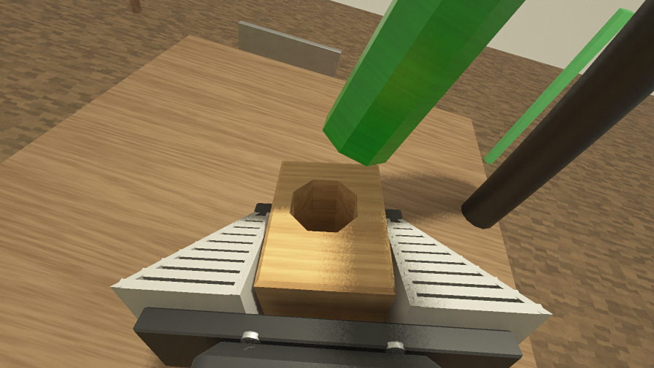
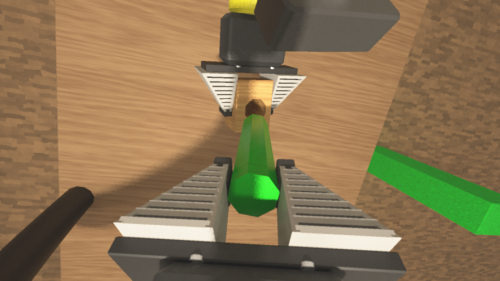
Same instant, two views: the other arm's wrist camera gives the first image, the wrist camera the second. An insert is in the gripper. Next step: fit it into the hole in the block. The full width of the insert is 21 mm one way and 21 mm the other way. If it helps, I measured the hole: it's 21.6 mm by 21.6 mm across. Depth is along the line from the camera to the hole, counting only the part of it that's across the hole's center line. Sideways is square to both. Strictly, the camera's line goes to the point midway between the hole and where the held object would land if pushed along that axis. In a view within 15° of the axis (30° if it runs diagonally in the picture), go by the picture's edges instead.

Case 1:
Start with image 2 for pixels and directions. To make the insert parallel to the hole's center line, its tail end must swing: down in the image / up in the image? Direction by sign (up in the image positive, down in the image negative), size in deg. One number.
13
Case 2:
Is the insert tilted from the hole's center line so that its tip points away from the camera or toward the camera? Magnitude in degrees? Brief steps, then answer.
Tip at [255, 126]
50 mm back along its center line: [254, 148]
If it were straight, that would be at [285, 146]
The difference has a component of 21.8 px toward the camera
At about 1.23 px/mm, that's 21.8 / 1.23 = 17.7 mm
Its tail end leans asin(17.7 / 50) = 21° that way, so its tip points away from the camera
Answer: 21 deg away
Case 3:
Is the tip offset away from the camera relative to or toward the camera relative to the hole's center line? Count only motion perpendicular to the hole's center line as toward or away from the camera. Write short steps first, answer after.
Image 2: tip at [255, 126], hole at [255, 110]
Image 1: tip at [355, 138], hole at [324, 203]
Let g be the gap along the axis, d the offset away from image 2's camera, and s the offset downward in image 2
s ≈ 13.0 mm
In image 2 it looks 5.8 mm out along the axis: 0.46 g + 0.88 d - 0.06 s = 5.8
In image 1 it looks 9.0 mm across the axis (right is positive): -0.86 d + 0.51 s = 9.0
Solving: g = 19.6 mm, d = -2.8 mm
Answer: toward
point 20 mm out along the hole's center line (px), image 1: [325, 157]
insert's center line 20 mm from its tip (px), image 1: [395, 81]
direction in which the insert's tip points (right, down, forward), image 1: [-0.42, 0.63, 0.65]
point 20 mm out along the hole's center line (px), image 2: [265, 115]
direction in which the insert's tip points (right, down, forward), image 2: [0.06, -0.34, 0.94]
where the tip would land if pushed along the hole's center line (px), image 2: [246, 120]
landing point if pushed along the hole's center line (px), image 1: [350, 183]
